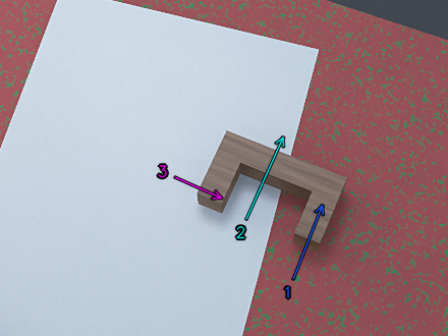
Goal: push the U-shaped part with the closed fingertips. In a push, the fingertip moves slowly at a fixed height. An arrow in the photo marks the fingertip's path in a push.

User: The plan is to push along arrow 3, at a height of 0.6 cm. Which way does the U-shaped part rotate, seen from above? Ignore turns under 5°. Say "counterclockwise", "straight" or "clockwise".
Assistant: counterclockwise
